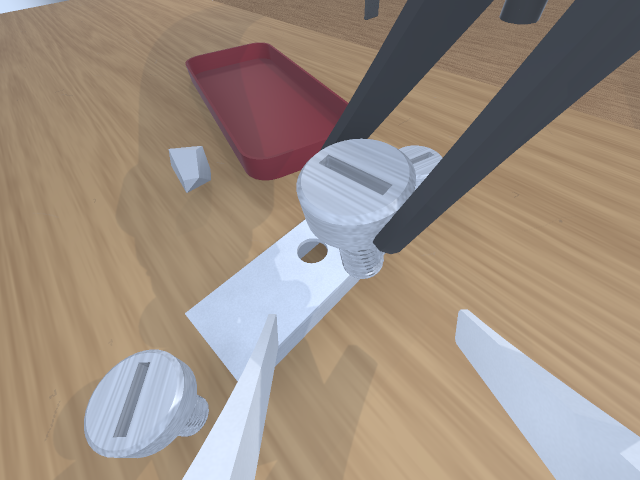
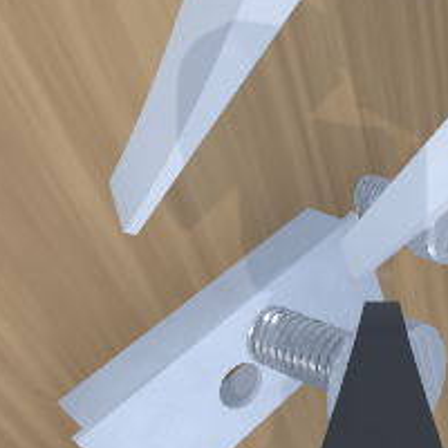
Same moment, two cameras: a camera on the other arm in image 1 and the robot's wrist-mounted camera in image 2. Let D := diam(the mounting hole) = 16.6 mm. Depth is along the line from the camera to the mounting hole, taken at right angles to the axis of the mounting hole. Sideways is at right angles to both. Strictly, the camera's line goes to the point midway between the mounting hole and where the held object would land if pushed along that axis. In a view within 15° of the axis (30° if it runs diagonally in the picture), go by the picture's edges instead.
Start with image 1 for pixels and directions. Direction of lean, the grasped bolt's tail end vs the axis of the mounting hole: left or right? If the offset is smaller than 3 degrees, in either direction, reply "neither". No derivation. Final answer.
left
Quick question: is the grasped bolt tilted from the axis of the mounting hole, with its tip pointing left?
no
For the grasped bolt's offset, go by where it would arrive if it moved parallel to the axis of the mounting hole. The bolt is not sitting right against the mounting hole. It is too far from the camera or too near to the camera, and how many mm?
Too near to the camera, by 28 mm.
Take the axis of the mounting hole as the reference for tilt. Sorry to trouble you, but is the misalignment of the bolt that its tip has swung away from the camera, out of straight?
Yes
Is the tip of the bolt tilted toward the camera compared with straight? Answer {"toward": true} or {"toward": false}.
{"toward": false}
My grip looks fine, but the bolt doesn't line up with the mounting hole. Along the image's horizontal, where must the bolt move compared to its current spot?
To the left of it.
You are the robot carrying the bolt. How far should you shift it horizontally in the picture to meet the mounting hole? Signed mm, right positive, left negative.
-22 mm
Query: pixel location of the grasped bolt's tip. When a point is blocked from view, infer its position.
[362, 261]
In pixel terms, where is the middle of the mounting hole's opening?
[312, 250]
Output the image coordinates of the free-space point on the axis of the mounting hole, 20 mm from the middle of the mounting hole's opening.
[309, 225]
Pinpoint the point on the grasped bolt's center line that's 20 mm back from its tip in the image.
[359, 231]
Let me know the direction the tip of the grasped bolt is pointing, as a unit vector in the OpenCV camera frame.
[0.18, 0.55, 0.81]
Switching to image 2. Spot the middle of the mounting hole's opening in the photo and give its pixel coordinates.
[241, 386]
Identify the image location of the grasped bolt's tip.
[267, 333]
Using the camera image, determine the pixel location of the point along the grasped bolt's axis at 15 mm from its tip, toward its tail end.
[311, 351]
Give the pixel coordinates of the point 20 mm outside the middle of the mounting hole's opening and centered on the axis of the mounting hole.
[279, 412]
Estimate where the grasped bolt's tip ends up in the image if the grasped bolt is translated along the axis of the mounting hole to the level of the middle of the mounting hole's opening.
[205, 297]
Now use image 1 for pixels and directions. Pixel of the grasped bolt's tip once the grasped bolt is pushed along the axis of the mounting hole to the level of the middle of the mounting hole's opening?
[358, 296]
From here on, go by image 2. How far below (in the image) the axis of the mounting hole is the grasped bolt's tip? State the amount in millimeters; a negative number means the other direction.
-17
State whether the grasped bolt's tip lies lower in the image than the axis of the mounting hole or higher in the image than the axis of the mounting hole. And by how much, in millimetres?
higher, 17 mm
